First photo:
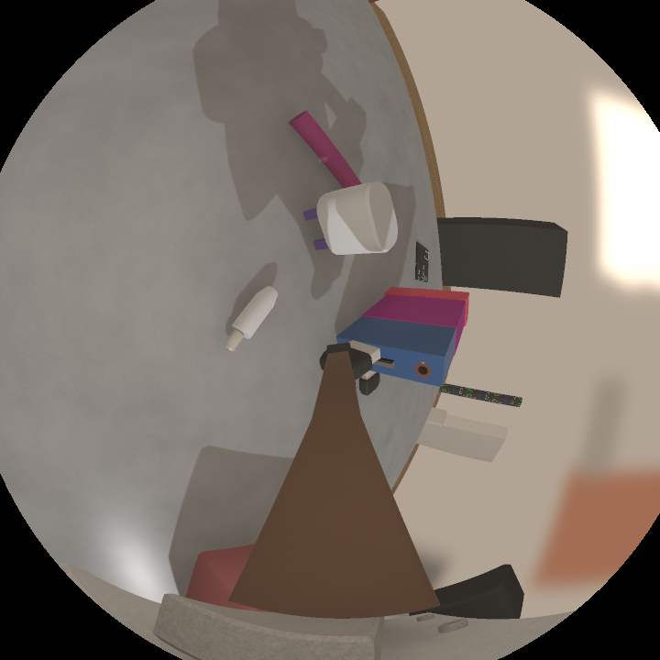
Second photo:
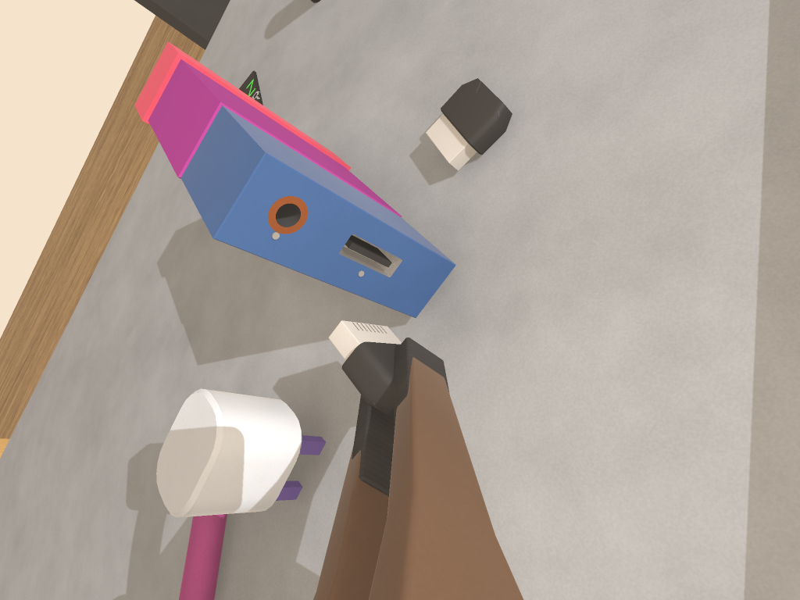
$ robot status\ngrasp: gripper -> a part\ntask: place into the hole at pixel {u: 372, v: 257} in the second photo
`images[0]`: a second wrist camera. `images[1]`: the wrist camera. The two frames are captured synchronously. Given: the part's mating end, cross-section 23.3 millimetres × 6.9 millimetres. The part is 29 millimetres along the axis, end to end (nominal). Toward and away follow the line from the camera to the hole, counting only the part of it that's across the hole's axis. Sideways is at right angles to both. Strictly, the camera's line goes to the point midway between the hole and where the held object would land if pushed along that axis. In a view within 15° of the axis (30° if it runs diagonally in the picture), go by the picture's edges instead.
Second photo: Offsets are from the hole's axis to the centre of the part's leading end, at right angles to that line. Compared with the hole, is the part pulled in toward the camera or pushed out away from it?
Pushed out
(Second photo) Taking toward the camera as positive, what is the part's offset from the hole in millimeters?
-6.9 mm
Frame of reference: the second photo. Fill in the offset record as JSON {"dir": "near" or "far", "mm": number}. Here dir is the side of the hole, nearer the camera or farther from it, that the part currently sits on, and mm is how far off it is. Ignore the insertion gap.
{"dir": "far", "mm": 6.9}
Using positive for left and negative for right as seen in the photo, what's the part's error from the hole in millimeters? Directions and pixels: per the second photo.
+18.0 mm
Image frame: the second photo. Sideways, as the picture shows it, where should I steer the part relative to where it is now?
Further right
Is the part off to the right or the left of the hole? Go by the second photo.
It's off to the left.
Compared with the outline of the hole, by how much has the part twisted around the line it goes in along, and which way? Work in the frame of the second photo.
Anticlockwise, 2°.
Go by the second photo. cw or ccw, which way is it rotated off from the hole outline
ccw
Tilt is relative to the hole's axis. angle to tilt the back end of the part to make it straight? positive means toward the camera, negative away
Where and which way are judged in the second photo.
+12°
